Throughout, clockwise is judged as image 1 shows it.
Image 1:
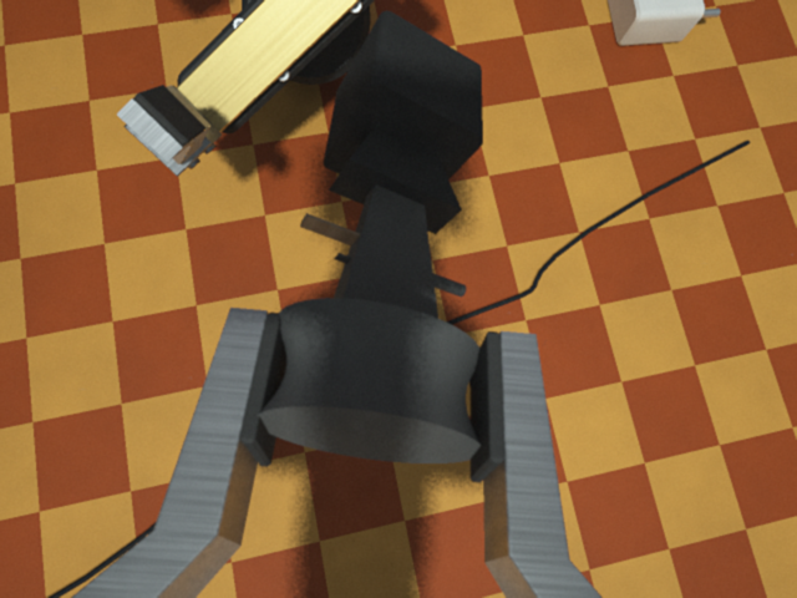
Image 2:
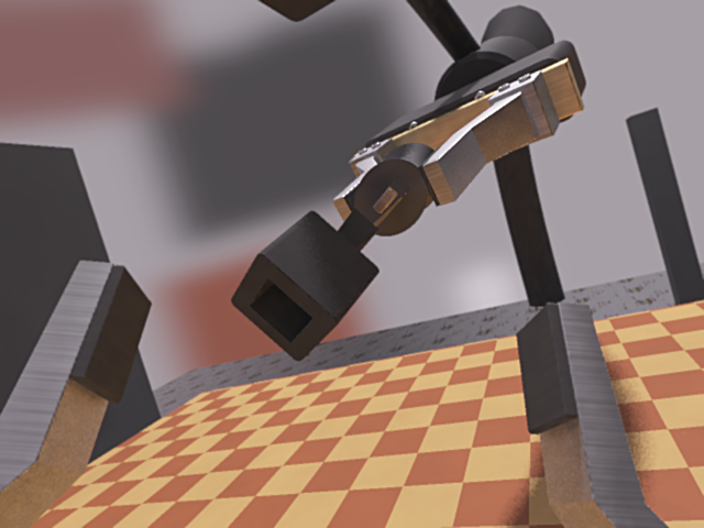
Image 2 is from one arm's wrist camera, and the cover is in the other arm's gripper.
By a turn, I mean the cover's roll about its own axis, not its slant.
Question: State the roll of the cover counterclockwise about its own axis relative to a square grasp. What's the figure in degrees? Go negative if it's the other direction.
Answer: -26
